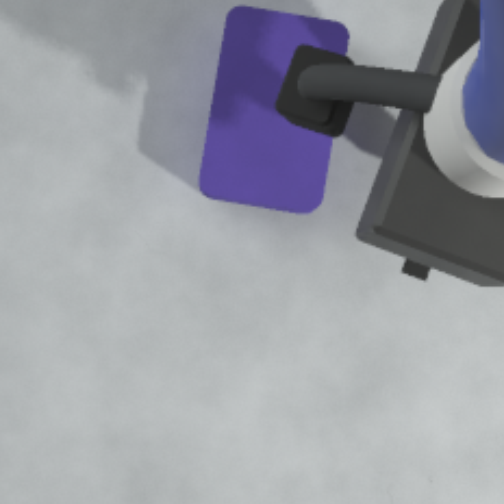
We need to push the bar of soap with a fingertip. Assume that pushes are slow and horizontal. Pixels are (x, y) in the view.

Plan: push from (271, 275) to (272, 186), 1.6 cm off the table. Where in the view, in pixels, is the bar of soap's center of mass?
(273, 111)

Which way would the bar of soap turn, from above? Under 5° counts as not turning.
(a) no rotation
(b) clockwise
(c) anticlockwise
a
